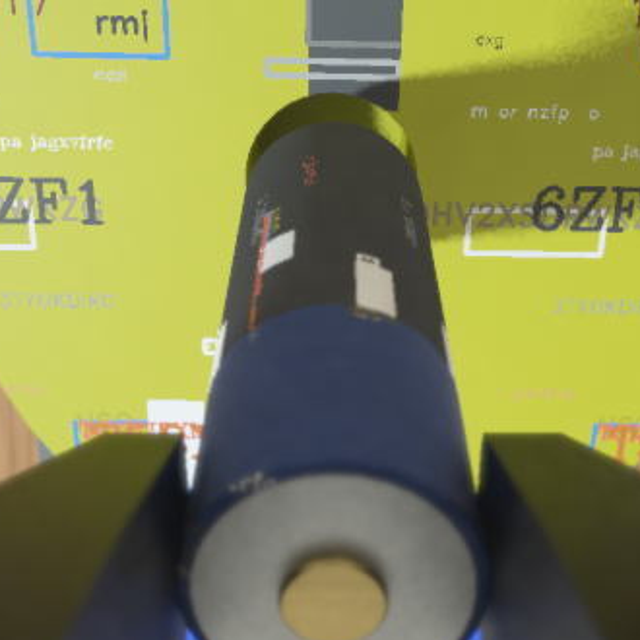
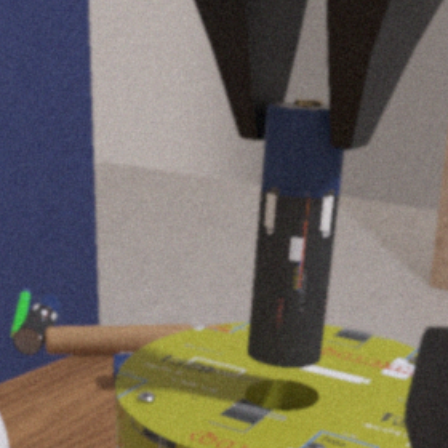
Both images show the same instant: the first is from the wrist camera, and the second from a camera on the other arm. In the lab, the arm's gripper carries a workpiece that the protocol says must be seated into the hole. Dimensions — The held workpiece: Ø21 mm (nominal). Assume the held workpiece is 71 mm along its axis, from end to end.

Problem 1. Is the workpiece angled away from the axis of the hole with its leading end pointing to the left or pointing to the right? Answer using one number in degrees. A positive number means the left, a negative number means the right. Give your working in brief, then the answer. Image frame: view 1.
Leading end at (333, 209)
50 mm back along its center line: (333, 434)
If it were straight, that would be at (344, 402)
The difference has a component of 13.0 px to the left
At about 12.46 px/mm, that's 13.0 / 12.46 = 1.0 mm
Its back end leans asin(1.0 / 50) = 1° that way, so its leading end points to the right
=> -1
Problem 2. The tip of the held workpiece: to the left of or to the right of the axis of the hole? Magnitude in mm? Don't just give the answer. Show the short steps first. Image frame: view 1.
Leading end at (333, 209), hole at (331, 180)
Gap along the axis ≈ 12.3 mm
Pushed straight in, it lands at (331, 180)
Its miss has a component of 0.4 px to the right
Scale that way ≈ 7.9 px/mm
Offset = 0.4 / 7.9 = 0.1 mm
=> 0.1 mm right
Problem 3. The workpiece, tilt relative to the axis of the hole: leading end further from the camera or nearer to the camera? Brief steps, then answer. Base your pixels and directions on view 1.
Leading end at (333, 209)
50 mm back along its center line: (333, 434)
If it were straight, that would be at (344, 402)
The difference has a component of 32.6 px further from the camera
At about 11.05 px/mm, that's 32.6 / 11.05 = 3.0 mm
Its back end leans asin(3.0 / 50) = 3° that way, so its leading end points nearer to the camera
=> Nearer
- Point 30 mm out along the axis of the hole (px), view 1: (336, 262)
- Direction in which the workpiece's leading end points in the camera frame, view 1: [-0.02, -0.55, 0.84]
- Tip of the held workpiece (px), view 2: (283, 356)
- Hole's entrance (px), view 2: (281, 394)
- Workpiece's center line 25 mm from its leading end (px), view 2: (291, 272)
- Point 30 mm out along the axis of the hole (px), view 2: (286, 297)
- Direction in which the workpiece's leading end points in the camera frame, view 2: [-0.03, 0.94, 0.35]
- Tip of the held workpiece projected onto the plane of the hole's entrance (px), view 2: (281, 394)
